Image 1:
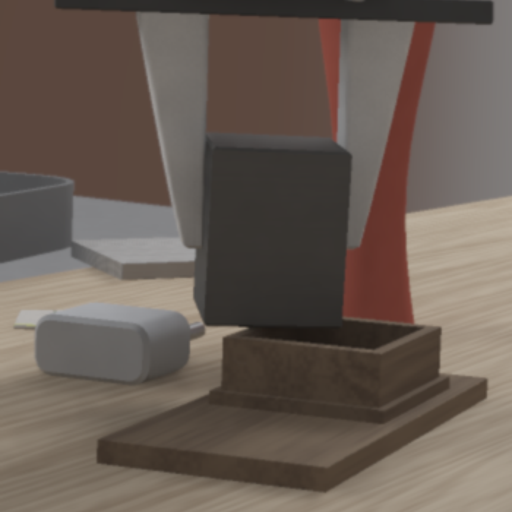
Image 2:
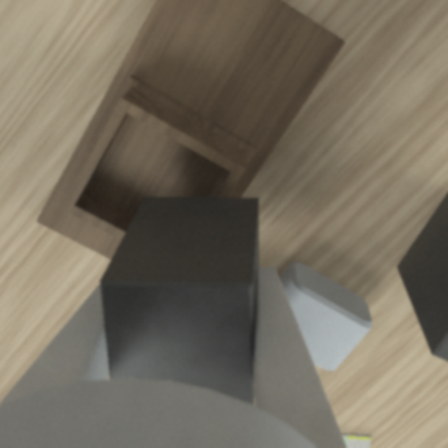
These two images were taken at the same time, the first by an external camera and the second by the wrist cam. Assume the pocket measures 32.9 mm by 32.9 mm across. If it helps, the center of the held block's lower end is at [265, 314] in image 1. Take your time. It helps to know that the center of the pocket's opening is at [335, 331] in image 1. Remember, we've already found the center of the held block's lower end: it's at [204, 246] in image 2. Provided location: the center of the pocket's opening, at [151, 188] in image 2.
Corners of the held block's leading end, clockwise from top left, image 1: [195, 301], [320, 303], [338, 328], [206, 326]
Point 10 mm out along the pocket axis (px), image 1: [337, 289]
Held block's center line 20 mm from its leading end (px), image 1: [270, 233]
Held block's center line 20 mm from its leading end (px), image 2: [193, 287]
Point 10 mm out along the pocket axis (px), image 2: [143, 205]
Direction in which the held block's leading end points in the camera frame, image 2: [0.02, -0.30, 0.95]
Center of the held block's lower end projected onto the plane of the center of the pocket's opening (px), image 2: [204, 244]
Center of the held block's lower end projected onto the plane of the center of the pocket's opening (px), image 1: [265, 317]
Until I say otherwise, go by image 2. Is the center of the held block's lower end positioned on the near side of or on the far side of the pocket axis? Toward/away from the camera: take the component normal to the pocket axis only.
Far side
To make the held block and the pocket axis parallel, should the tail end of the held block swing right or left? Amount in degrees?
1 deg right
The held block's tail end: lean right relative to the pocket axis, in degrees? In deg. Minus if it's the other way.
-1
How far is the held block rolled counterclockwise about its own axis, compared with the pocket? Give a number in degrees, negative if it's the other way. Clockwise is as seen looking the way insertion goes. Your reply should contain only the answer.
32
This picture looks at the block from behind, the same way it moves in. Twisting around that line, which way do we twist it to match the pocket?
Clockwise.
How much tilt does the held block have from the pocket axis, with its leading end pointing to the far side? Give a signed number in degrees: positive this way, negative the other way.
1
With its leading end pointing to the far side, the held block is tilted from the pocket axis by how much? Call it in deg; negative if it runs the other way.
1
